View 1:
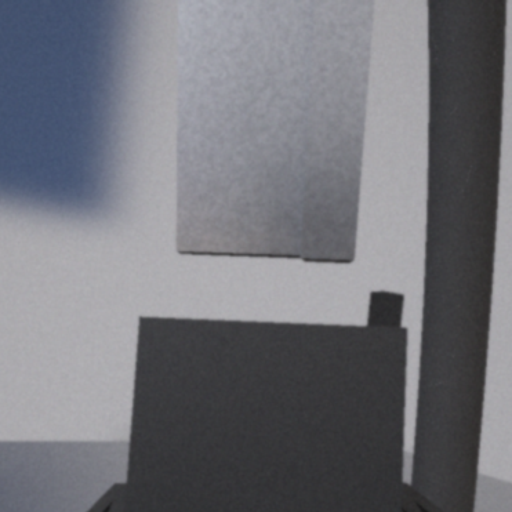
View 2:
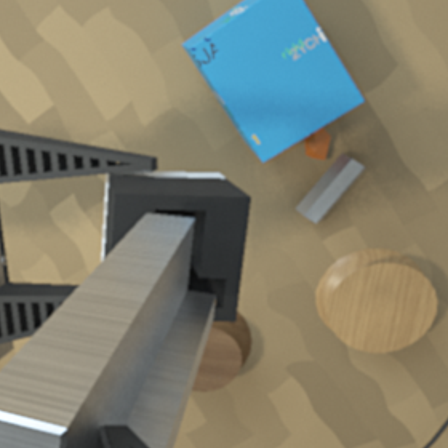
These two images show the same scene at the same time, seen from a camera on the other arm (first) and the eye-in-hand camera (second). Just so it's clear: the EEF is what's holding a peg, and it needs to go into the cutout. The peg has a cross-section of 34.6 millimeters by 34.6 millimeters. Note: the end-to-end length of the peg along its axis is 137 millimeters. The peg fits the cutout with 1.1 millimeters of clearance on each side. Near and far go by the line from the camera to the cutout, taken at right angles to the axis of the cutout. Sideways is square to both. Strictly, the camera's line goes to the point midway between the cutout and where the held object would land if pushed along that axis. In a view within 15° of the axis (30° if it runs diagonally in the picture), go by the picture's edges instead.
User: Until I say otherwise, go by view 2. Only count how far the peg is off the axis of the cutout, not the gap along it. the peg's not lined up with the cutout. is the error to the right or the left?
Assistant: to the left

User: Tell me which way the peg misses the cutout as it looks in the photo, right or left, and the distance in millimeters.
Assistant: Left, 4 millimeters

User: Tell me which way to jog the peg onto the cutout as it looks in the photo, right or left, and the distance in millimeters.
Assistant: Right, 4 millimeters

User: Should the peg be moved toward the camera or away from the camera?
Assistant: away from the camera

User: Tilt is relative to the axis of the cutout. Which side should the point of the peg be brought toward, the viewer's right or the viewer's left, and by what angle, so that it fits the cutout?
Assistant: The viewer's left, 15.6°

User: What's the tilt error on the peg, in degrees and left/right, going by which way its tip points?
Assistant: 15.6° right

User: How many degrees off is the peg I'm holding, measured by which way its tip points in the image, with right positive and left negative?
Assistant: 15.6°
